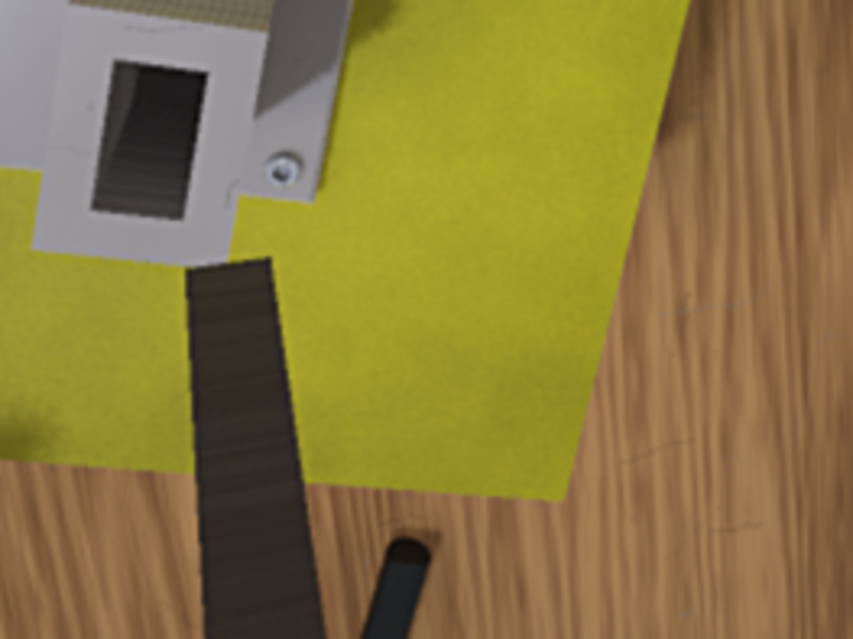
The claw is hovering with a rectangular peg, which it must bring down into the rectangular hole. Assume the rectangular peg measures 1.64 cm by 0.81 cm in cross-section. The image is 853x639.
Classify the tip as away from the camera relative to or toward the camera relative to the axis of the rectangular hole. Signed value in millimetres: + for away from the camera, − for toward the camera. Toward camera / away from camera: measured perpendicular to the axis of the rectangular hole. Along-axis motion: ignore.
6.6
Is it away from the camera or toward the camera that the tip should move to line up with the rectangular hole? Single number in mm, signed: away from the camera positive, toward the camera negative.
-6.6
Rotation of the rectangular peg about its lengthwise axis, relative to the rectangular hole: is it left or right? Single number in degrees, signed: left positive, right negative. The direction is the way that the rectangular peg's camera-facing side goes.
11
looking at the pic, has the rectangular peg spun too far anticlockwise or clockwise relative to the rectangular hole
anticlockwise
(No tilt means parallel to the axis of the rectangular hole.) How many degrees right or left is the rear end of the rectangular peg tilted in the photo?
10° right.
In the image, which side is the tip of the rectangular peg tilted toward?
Left
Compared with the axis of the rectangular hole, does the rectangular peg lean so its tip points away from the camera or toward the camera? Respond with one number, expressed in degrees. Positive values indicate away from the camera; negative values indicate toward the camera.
-6
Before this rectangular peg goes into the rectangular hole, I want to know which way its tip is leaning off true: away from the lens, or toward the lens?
Toward the lens
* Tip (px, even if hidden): (230, 324)
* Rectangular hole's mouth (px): (149, 141)
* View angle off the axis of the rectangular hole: 27°
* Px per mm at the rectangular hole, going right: 9.2
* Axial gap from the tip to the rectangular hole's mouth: 22.0 mm
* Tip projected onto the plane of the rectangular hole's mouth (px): (247, 213)
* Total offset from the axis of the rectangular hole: 14.1 mm
